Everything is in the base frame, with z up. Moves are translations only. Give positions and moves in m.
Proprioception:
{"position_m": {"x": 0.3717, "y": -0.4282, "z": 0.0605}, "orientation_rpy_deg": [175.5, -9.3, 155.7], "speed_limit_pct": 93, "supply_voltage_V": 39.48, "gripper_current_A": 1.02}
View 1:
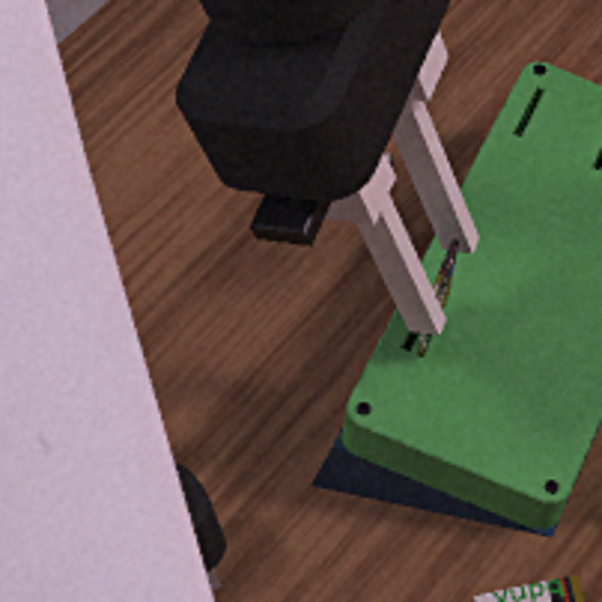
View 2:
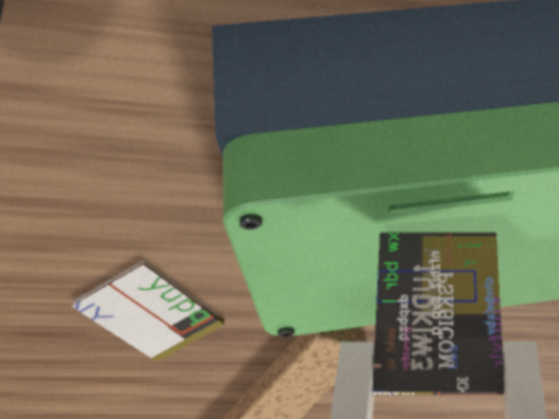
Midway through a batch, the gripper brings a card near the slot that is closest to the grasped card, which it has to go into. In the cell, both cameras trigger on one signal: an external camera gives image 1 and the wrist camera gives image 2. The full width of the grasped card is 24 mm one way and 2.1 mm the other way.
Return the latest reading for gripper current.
1.02 A

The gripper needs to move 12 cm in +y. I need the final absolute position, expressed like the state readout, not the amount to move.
{"x": 0.3717, "y": -0.3082, "z": 0.0605}
